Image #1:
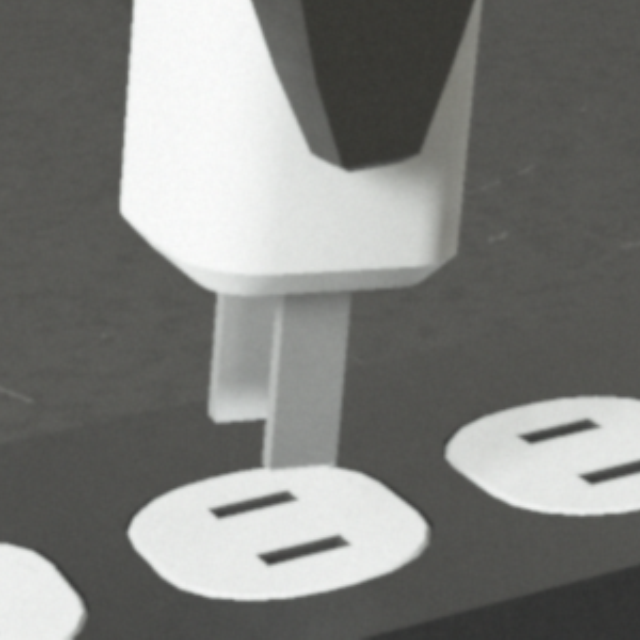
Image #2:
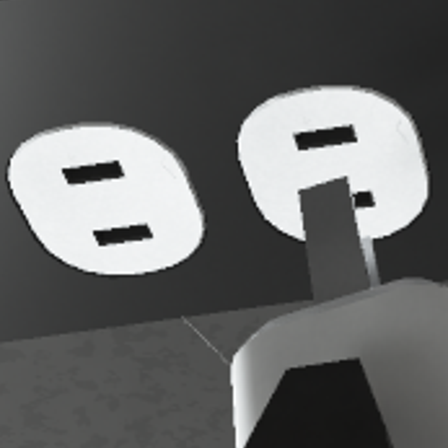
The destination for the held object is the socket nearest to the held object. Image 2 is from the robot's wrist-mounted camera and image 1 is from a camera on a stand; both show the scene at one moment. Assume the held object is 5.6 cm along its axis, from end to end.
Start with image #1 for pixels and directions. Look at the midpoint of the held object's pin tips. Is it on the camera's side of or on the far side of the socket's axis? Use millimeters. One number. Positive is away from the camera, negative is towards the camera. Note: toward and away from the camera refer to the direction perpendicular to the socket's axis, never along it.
0.8
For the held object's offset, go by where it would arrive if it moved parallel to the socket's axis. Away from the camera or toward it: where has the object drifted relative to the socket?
Away from it
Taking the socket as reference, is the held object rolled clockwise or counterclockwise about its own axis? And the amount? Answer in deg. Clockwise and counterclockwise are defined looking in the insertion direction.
Counterclockwise, 2°
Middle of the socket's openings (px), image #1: (278, 526)
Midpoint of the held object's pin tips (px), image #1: (270, 442)
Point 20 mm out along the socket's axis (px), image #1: (258, 315)
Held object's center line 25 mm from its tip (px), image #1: (293, 173)
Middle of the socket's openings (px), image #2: (335, 170)
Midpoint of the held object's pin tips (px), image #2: (335, 214)
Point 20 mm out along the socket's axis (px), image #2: (333, 307)
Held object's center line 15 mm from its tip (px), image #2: (355, 325)
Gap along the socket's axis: 7.7 mm
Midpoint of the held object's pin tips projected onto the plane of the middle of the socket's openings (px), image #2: (336, 166)
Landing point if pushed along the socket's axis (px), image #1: (278, 523)
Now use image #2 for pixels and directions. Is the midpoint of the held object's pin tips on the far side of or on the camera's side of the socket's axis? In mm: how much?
Camera's side, 0.8 mm
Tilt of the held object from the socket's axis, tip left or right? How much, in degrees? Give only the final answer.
Left, 9°
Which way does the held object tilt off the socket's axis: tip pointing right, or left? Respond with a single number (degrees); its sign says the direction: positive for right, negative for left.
-9
